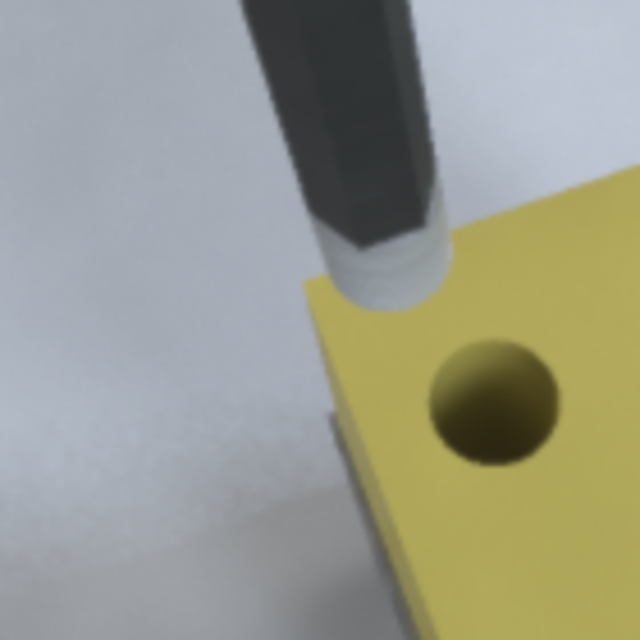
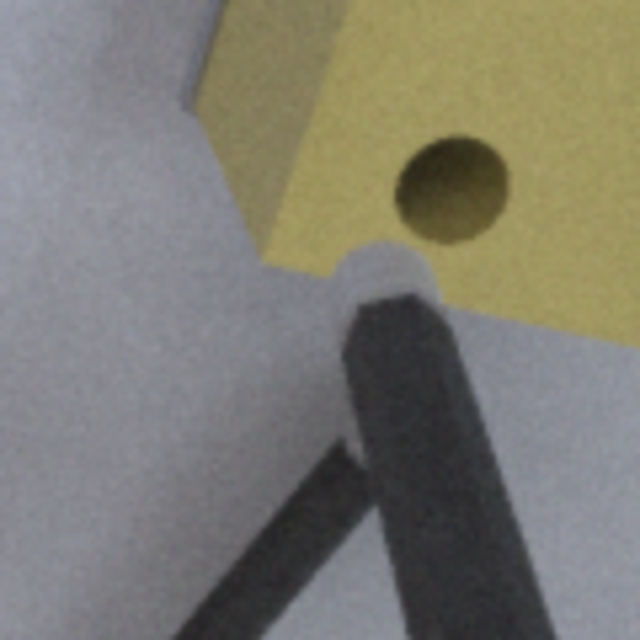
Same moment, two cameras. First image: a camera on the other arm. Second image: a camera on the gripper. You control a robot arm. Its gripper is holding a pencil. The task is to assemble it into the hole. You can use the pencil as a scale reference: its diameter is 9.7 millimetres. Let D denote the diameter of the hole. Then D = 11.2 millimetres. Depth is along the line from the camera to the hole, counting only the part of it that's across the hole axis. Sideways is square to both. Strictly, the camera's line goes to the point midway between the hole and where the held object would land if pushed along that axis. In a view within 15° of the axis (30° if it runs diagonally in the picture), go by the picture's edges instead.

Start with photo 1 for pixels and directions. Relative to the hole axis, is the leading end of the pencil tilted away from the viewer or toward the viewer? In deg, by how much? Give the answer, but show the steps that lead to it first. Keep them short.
If it were straight, the pencil would be seen about 20° from end-on
It's seen about 25° from end-on
Its back end leans 25 - 20 = 5° away from the viewer, so its leading end points toward the viewer
=> 5 degrees toward
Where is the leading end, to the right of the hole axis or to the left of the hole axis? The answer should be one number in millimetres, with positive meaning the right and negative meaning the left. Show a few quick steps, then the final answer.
Leading end at (389, 258), hole at (494, 402)
Gap along the axis ≈ 16.6 mm
Pushed straight in, it lands at (397, 324)
Its miss has a component of 93.8 px to the left
Scale that way ≈ 11.85 px/mm
Offset = 93.8 / 11.85 = 7.9 mm
=> -7.9
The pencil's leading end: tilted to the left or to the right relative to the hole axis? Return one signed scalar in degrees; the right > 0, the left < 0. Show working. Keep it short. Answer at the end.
Leading end at (389, 258)
30 mm back along its center line: (340, 56)
If it were straight, that would be at (369, 91)
The difference has a component of 27.8 px to the left
At about 16.47 px/mm, that's 27.8 / 16.47 = 1.7 mm
Its back end leans asin(1.7 / 30) = 3° that way, so its leading end points to the right
=> 3
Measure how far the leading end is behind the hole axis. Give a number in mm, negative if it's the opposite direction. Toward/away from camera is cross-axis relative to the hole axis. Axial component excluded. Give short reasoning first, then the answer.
Photo 1: leading end at (389, 258), hole at (494, 402)
Photo 2: leading end at (380, 286), hole at (452, 191)
Let g be the gap along the axis, d the offset away from photo 1's camera, and s the offset to the right in photo 1
s ≈ -7.9 mm
In photo 1 it looks 10.6 mm out along the axis: 0.27 g + 0.96 d + 0.09 s = 10.6
In photo 2 it looks 3.7 mm out along the axis: 0.43 g - 0.84 d - 0.33 s = 3.7
Solving: g = 16.5 mm, d = 7.1 mm
=> 7.1
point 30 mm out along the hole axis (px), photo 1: (500, 287)
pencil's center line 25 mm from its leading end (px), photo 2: (415, 408)
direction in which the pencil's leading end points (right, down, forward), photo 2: [0.04, -0.43, 0.90]
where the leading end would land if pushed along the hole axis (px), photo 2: (344, 219)
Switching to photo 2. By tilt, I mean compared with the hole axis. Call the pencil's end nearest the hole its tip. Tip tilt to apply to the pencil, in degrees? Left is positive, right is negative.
+5°
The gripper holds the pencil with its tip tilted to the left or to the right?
The tip is tilted to the right.
